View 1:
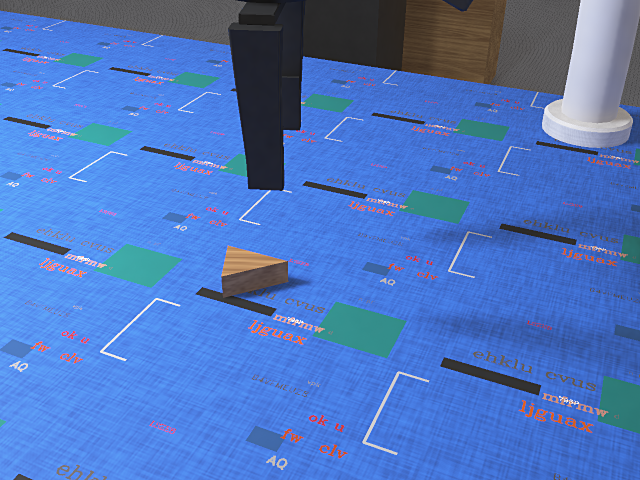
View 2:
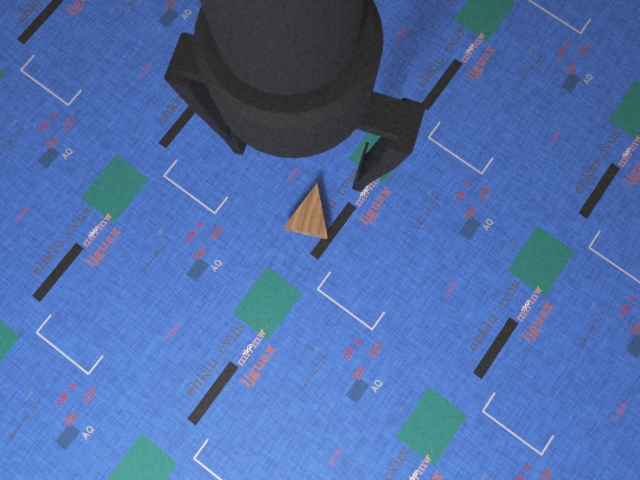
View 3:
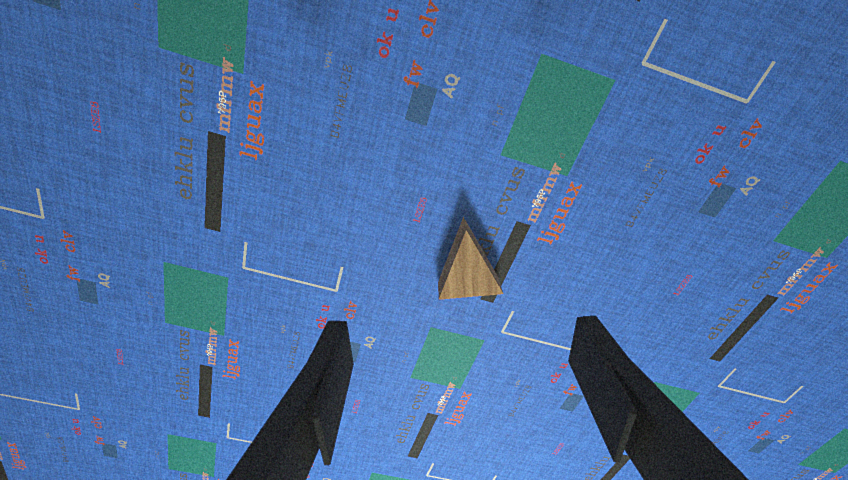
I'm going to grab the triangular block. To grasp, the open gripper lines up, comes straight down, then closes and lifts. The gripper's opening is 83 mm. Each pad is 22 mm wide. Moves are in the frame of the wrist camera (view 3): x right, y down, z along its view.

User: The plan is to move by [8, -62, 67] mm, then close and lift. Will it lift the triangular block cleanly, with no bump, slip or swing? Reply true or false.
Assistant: false

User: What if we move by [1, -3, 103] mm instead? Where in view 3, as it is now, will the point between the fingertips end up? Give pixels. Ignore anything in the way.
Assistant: [446, 292]

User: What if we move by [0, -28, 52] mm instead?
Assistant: [450, 259]

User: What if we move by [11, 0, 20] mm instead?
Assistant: [480, 328]

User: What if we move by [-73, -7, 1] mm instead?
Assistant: [268, 322]

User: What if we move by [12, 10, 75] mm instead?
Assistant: [468, 322]

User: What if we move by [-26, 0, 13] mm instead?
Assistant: [395, 332]

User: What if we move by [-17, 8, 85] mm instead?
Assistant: [418, 315]
